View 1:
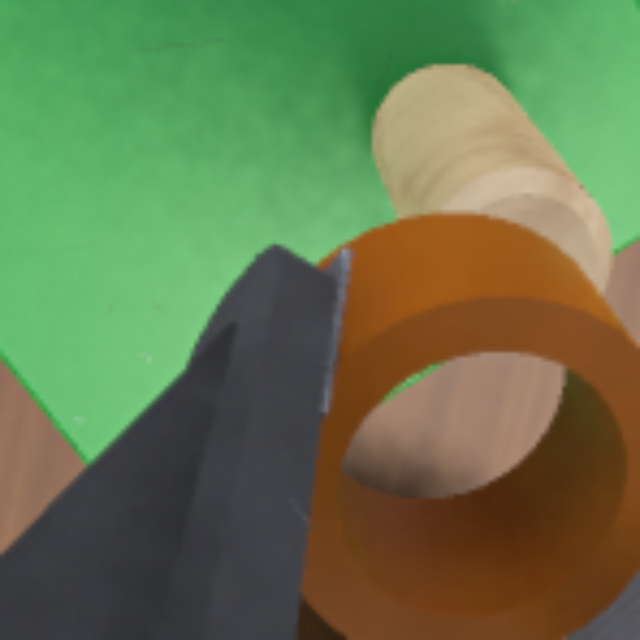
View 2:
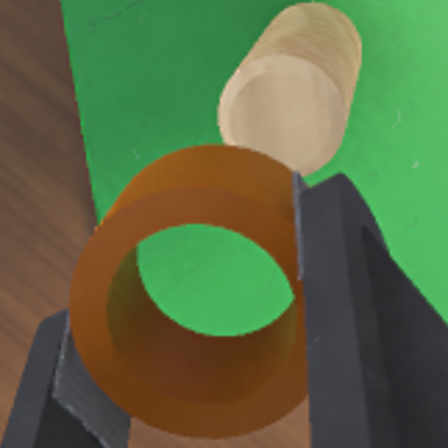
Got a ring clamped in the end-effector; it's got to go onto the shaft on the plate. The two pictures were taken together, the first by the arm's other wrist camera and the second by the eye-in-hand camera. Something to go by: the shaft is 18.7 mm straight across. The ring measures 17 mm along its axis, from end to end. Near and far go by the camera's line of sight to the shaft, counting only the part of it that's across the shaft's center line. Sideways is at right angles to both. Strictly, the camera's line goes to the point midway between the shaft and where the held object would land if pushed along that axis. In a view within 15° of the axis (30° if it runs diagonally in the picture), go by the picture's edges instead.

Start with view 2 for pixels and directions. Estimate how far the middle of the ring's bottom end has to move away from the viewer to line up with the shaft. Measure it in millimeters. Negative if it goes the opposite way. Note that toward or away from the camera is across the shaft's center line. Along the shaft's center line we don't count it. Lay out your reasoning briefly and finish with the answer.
View 2: leading end at [220, 257], shaft at [279, 121]
View 1: leading end at [437, 382], shaft at [522, 267]
Let g be the gap along the axis, d the offset away from view 2's camera, and s the offset to the right in view 2
s ≈ 0.3 mm
In view 2 it looks 18.4 mm out along the axis: 0.31 g + 0.95 d = 18.4
In view 1 it looks 4.7 mm out along the axis: 0.39 g - 0.42 d + 0.82 s = 4.7
Solving: g = 23.9 mm, d = 11.6 mm
Answer: -11.6
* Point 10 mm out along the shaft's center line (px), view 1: [544, 305]
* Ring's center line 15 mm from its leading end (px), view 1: [478, 475]
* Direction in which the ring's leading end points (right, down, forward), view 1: [-0.24, -0.29, 0.93]
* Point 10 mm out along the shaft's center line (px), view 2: [270, 142]
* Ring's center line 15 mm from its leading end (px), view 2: [202, 309]
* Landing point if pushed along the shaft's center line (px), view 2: [249, 192]
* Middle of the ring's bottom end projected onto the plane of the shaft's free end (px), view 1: [400, 279]
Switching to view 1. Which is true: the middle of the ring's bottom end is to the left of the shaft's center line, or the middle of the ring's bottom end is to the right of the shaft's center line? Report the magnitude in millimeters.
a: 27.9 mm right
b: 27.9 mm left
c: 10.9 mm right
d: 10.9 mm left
d
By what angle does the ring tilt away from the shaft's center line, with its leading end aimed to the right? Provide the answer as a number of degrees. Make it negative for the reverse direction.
-2
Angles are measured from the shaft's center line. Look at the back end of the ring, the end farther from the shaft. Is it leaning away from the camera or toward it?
Away
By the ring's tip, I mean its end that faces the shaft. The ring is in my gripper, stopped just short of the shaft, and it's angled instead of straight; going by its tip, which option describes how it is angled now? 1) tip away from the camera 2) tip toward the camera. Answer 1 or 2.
2
